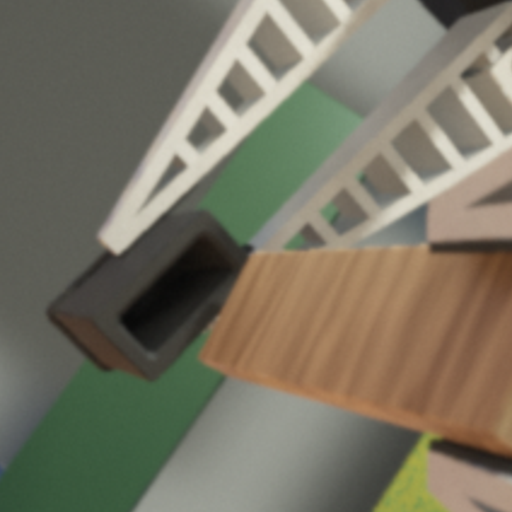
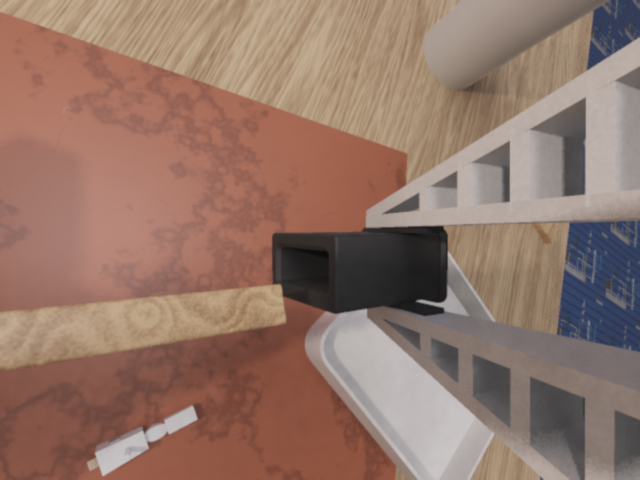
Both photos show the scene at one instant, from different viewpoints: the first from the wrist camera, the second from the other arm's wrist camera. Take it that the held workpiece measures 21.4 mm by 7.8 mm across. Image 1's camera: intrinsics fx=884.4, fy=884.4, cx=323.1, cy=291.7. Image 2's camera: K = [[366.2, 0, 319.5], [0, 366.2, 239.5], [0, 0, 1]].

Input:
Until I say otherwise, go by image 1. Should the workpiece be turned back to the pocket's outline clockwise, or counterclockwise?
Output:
clockwise
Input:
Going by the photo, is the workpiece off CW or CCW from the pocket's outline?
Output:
It's off 17° CCW.
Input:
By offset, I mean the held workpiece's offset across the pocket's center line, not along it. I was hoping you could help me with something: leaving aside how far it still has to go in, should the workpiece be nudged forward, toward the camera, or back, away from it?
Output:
forward
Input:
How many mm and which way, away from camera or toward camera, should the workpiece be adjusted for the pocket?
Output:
8.2 mm toward the camera.
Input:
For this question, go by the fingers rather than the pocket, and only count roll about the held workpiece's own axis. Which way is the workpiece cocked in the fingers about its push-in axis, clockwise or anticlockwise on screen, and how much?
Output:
clockwise, 29°
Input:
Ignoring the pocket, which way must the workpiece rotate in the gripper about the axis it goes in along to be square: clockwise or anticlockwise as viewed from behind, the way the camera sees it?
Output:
anticlockwise
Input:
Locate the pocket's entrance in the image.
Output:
(179, 294)
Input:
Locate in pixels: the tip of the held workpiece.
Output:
(242, 314)
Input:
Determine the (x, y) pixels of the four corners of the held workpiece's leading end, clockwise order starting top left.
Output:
(251, 251), (286, 273), (233, 378), (196, 358)
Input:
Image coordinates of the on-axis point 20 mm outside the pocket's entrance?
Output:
(219, 297)
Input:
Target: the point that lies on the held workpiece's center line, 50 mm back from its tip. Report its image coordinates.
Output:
(392, 332)
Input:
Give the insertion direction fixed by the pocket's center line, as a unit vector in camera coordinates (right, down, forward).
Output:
[-0.47, -0.02, 0.88]
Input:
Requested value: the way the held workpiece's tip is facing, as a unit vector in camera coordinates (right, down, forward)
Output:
[-0.47, -0.02, 0.88]
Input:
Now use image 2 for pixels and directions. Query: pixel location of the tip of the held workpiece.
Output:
(262, 309)
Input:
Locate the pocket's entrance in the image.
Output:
(299, 268)
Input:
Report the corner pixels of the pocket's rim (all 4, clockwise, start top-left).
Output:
(277, 246), (326, 251), (326, 295), (277, 281)
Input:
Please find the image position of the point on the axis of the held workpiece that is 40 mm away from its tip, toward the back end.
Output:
(30, 341)
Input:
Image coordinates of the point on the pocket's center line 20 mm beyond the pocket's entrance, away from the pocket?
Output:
(217, 274)
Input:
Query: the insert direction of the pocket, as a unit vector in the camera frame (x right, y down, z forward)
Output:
[0.83, -0.02, 0.55]
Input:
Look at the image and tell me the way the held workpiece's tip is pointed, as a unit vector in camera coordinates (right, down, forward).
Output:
[0.83, -0.02, 0.55]
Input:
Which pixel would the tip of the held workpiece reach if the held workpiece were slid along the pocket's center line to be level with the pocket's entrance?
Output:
(306, 303)
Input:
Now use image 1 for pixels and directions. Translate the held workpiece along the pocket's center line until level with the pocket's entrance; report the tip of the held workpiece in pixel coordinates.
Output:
(219, 312)
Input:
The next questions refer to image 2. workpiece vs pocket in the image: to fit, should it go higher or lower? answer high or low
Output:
high
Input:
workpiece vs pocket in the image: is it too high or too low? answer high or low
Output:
low
